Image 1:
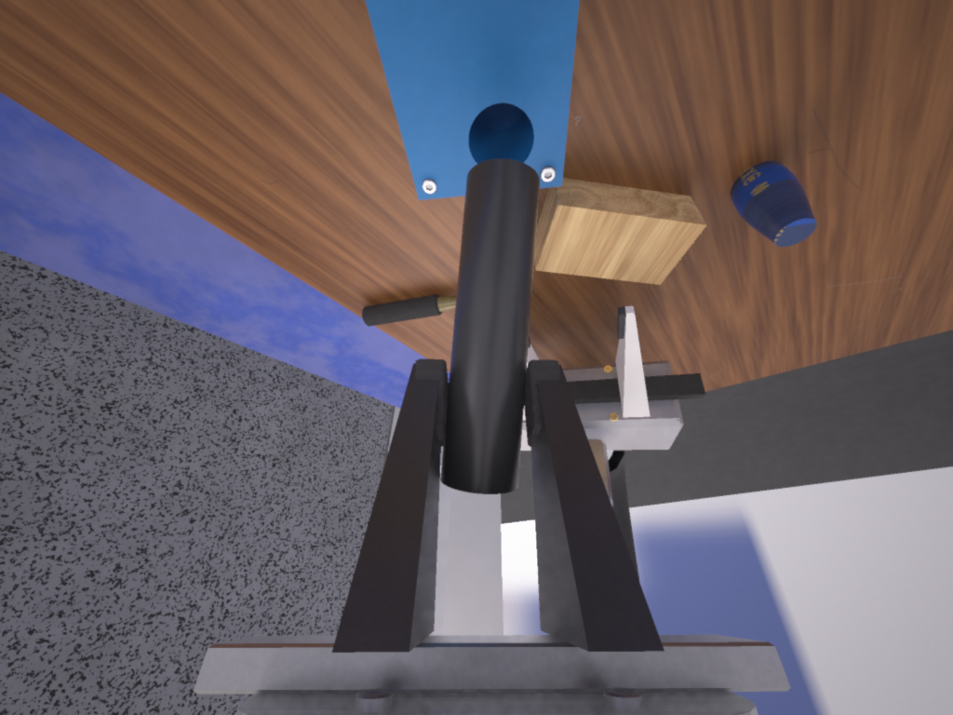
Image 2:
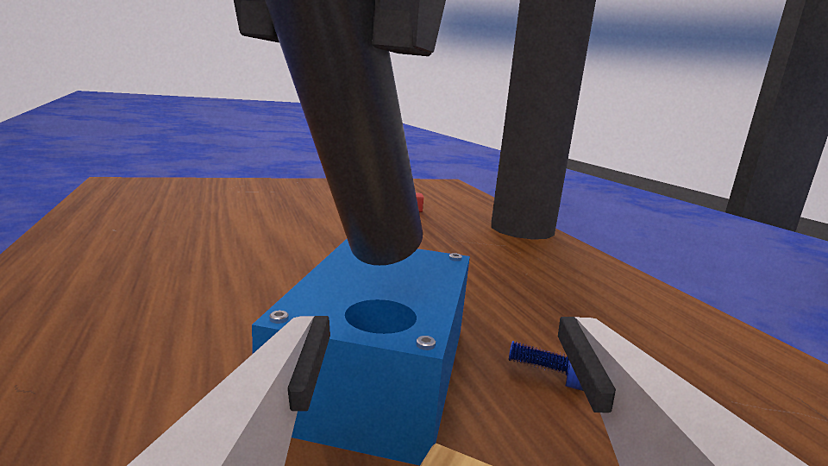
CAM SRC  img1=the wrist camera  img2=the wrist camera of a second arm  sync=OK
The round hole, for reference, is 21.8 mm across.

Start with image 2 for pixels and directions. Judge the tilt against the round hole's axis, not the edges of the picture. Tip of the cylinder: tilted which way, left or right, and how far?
13° to the right
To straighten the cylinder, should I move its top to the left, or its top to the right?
Top to the right
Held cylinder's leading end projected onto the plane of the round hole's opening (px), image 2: (380, 315)
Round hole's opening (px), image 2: (380, 315)
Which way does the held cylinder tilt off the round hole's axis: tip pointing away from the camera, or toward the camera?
Away
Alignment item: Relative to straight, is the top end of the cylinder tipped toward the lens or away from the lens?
The top end is tipped 27° toward the lens.
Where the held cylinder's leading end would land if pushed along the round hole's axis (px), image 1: (501, 141)
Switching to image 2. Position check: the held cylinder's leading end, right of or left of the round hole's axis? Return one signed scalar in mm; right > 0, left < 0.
0.0
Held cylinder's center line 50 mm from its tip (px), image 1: (489, 352)
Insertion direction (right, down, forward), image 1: [0.02, -0.83, 0.56]
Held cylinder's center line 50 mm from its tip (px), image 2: (343, 75)
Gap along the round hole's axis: 25.0 mm
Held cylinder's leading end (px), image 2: (386, 237)
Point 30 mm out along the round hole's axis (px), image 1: (503, 191)
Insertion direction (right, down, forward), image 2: [-0.08, 0.95, 0.30]
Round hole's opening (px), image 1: (501, 141)
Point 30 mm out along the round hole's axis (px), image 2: (387, 220)
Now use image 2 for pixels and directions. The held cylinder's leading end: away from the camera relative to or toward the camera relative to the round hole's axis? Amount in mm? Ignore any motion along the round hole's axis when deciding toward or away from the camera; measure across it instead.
0.0 mm
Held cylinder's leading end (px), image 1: (502, 182)
